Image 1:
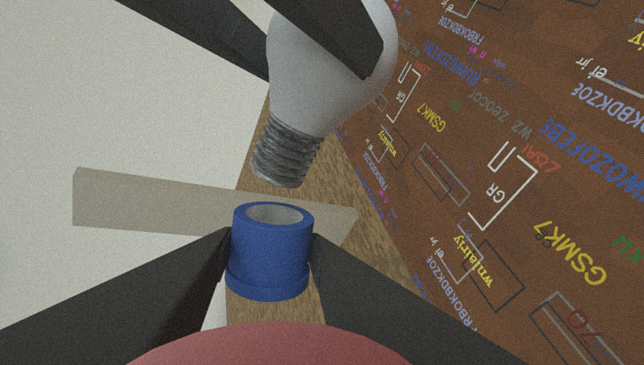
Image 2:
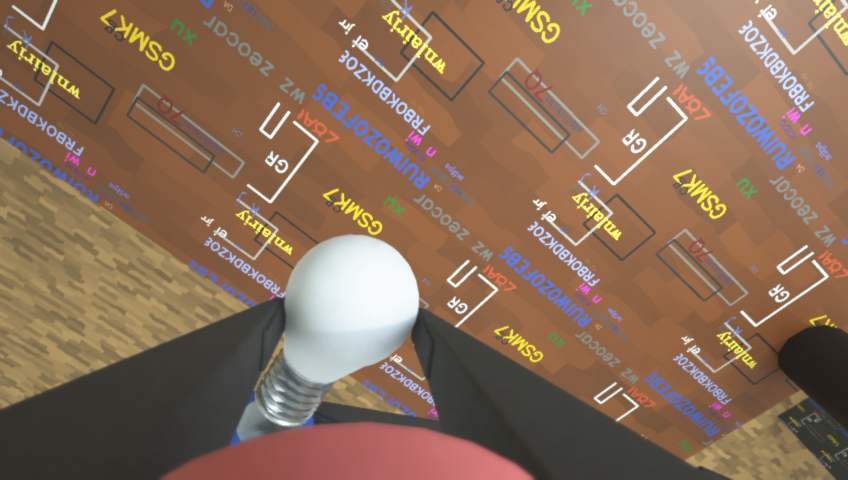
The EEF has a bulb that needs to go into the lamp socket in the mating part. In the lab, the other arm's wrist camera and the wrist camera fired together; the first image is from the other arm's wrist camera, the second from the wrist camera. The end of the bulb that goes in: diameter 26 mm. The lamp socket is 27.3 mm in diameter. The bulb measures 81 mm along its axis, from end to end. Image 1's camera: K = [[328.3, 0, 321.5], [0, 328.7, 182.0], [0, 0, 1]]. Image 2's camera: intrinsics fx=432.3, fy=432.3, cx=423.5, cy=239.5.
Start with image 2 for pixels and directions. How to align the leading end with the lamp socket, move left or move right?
left

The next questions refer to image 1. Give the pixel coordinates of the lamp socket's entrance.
(274, 213)

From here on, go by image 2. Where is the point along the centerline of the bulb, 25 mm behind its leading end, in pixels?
(313, 359)

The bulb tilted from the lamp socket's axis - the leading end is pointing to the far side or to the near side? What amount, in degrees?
near side, 9 degrees

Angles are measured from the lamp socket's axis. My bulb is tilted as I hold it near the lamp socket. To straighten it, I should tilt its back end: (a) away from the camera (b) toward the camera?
b

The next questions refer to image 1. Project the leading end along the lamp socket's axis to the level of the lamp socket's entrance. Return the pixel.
(270, 217)

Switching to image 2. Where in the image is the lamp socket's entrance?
(269, 423)

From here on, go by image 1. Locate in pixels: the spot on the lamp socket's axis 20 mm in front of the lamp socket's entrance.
(279, 173)

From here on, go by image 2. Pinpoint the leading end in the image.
(283, 402)

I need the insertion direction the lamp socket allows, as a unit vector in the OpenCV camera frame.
[-0.29, 0.81, 0.50]

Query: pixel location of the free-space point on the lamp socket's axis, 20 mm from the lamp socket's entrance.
(275, 394)

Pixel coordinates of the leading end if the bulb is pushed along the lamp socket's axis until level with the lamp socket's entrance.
(277, 432)

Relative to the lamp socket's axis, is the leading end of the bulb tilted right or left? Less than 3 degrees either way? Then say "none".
left

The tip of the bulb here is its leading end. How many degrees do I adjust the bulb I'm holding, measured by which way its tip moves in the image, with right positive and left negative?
18°

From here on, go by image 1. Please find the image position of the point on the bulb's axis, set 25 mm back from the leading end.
(298, 123)

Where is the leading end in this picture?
(275, 173)

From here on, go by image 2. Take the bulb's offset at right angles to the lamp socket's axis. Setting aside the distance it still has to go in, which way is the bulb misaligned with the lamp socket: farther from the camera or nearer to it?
Nearer

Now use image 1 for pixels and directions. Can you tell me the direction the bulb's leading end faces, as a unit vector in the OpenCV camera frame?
[-0.43, 0.82, 0.37]

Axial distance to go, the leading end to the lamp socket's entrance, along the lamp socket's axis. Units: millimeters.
21 mm

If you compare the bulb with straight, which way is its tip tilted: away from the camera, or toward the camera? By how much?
Away from the camera, 12 degrees

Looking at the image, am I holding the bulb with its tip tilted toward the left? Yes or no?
Yes

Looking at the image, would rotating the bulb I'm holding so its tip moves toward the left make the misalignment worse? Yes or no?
Yes
